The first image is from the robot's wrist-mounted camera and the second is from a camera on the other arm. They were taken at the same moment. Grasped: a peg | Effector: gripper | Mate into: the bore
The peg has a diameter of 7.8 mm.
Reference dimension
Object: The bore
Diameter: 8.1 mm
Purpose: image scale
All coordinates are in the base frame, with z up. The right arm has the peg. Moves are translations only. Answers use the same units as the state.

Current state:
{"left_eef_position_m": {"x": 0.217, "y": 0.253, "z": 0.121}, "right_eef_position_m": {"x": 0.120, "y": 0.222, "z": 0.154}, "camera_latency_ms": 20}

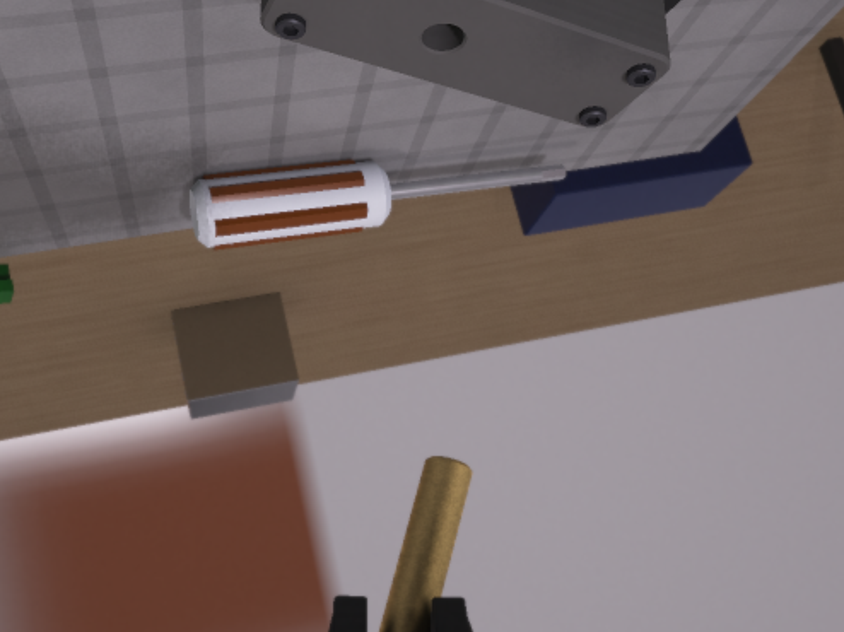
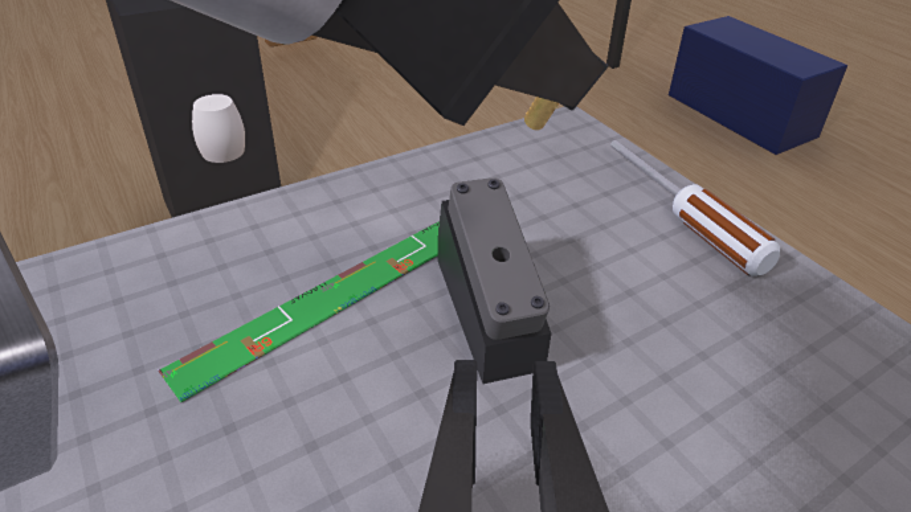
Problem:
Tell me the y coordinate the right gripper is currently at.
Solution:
0.222
